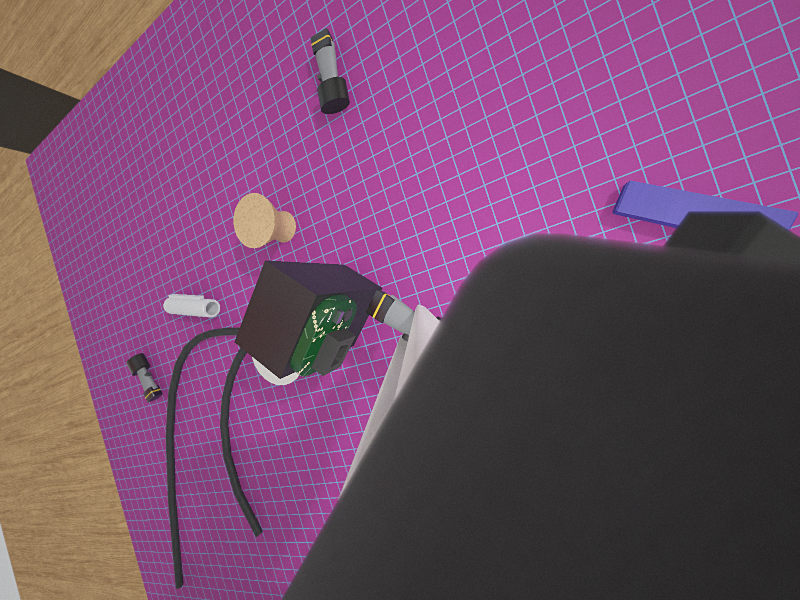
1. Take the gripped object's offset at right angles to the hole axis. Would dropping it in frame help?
Yes
